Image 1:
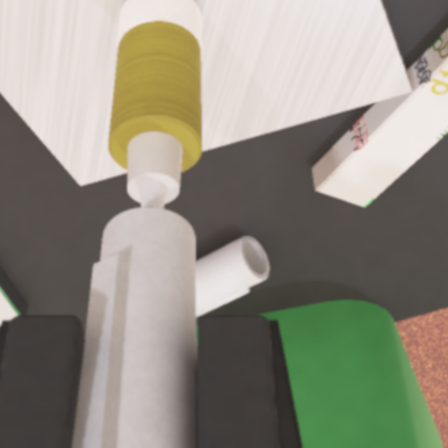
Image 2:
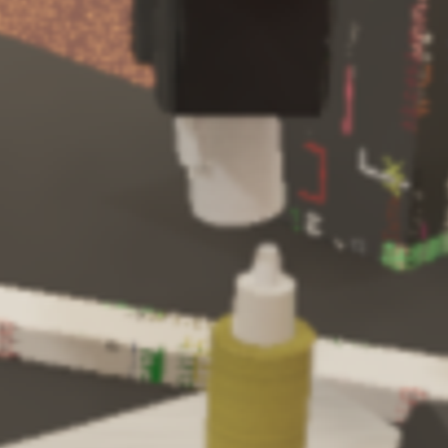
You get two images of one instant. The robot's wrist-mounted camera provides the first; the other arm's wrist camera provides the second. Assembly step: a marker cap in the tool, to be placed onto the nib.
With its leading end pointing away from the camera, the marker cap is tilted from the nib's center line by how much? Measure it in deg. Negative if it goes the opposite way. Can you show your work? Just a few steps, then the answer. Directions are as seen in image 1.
Leading end at (149, 237)
20 mm back along its center line: (143, 361)
If it were straight, that would be at (143, 371)
The difference has a component of 8.8 px closer to the camera
At about 3.65 px/mm, that's 8.8 / 3.65 = 2.4 mm
Its rear end leans asin(2.4 / 20) = 7° that way, so its leading end points farther from the camera
Final answer: +7

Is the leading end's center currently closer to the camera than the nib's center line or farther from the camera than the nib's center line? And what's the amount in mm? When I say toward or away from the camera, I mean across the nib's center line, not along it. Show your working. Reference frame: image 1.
Image 1: leading end at (149, 237), nib at (152, 217)
Image 2: leading end at (238, 207), nib at (267, 249)
Let g be the gap along the axis, d the offset away from image 1's camera, and s the offset to the right in image 1
s ≈ -0.3 mm
In image 1 it looks 2.9 mm out along the axis: 0.82 g + 0.58 d = 2.9
In image 2 it looks -4.7 mm across the axis (right is positive): 0.98 d - 0.19 s = -4.7
Solving: g = 7.0 mm, d = -4.9 mm
Final answer: closer, 4.9 mm

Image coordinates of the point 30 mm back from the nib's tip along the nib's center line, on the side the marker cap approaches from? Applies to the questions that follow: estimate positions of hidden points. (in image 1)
(143, 411)

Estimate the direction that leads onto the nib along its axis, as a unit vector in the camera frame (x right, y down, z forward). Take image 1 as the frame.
[0.00, -0.67, 0.75]

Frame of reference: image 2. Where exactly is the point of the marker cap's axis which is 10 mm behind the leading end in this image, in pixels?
(233, 144)

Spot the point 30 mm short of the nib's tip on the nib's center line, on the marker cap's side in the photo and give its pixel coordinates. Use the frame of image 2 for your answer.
(278, 59)

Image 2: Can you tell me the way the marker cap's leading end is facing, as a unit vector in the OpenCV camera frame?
[0.13, 0.91, 0.39]

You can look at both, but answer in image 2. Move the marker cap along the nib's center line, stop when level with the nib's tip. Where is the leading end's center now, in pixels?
(236, 250)

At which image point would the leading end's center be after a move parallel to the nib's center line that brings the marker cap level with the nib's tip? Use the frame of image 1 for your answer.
(151, 198)

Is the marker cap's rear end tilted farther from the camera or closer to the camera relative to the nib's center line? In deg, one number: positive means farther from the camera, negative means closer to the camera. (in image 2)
-1
